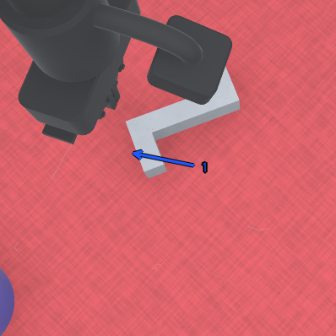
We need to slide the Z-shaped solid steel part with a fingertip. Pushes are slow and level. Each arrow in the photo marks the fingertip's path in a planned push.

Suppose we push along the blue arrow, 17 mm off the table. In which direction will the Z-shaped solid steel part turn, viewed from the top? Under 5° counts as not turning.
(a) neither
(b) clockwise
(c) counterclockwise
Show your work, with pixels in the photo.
The push goes from (193, 165) to (134, 153).
In the photo, it goes mostly left.
The center of mass is at (184, 115).
The push's line passes below the center of mass.
Pushing left, below the center of mass, turns it clockwise.
Answer: b
